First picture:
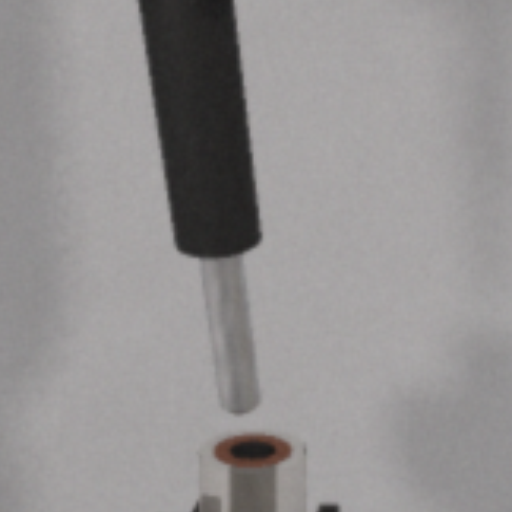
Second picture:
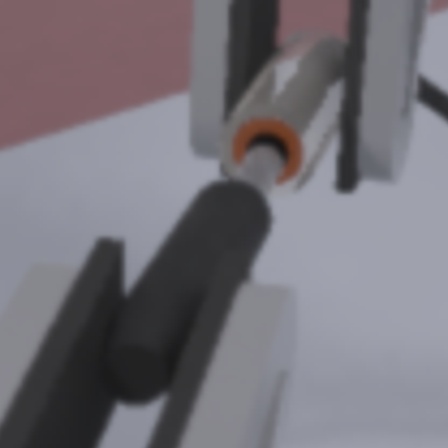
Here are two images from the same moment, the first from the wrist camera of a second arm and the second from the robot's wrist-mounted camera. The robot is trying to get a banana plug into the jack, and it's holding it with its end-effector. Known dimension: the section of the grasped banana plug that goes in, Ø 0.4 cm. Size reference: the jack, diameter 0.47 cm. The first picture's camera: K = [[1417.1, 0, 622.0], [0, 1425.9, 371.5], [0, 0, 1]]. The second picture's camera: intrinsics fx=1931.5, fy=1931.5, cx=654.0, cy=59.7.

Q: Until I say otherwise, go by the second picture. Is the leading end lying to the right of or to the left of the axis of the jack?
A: right
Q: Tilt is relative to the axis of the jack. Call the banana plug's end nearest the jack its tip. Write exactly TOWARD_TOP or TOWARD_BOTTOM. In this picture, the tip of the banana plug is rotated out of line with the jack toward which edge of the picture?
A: TOWARD_BOTTOM
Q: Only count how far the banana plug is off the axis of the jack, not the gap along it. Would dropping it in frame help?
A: Yes
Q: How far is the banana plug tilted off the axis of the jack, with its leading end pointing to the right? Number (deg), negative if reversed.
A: -5.1
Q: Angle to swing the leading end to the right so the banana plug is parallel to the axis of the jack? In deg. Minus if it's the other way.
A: 5.1
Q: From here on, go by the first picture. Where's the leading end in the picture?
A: [241, 407]
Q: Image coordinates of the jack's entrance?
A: [252, 450]
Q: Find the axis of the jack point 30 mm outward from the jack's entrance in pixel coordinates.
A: [250, 158]
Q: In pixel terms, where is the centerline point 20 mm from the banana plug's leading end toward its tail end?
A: [216, 220]
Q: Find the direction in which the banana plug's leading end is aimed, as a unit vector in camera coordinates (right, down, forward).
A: [-0.02, 0.87, 0.50]
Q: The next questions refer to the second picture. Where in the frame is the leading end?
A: [264, 163]
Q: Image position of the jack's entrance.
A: [268, 151]
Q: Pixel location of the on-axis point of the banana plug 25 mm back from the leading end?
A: [216, 242]
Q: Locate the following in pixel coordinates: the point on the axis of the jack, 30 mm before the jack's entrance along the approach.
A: [184, 284]
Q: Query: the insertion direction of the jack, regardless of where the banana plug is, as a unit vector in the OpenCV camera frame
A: [0.07, -0.36, 0.93]
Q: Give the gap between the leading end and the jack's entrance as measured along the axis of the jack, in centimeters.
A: 0.52
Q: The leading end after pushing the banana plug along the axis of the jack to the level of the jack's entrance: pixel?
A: [276, 143]
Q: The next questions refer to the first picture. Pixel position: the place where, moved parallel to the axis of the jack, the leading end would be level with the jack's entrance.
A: [241, 454]
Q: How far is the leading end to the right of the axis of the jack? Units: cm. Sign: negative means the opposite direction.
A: -0.11
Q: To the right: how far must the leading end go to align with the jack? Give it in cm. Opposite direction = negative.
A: 0.11
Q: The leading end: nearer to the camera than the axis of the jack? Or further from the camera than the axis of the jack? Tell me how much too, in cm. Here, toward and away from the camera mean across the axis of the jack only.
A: 0.08 cm nearer
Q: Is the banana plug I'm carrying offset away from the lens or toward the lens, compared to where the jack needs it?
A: It's offset toward the lens.
